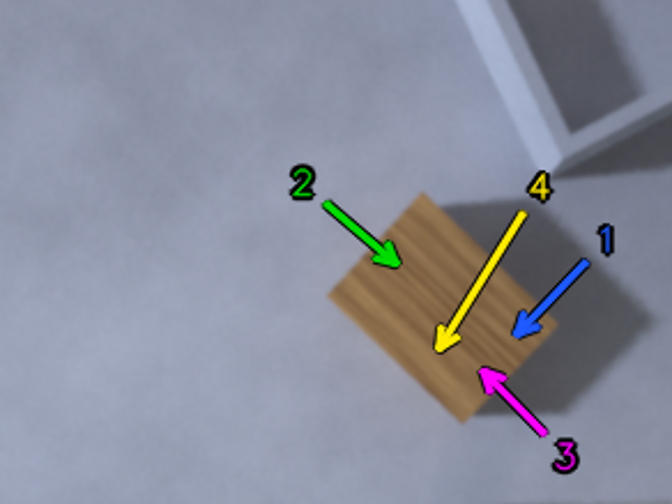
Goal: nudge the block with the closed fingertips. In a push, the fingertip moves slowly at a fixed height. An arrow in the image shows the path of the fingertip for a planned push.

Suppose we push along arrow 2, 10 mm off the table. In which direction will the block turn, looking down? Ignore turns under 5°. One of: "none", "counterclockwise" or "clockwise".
none
